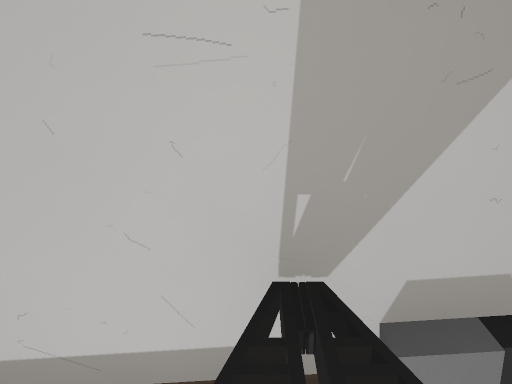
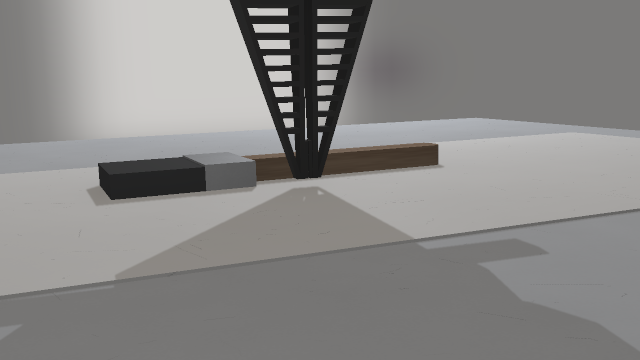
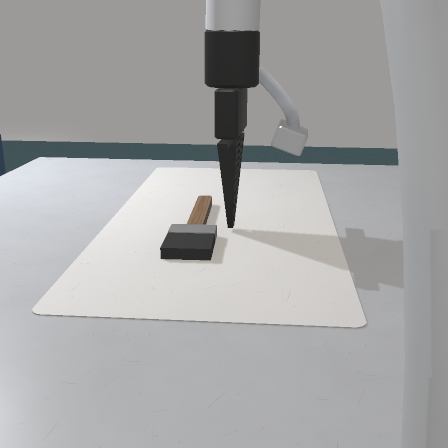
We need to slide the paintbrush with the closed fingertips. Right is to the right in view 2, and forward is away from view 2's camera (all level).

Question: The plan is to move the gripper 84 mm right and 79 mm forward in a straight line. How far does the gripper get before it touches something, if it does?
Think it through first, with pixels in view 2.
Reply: Path of the gripper's tip: [307, 177] to [446, 154]
Height above the table: 5 mm to 5 mm
After 81 mm, a finger hits the paintbrush at [394, 148].
Answer: About 81 mm
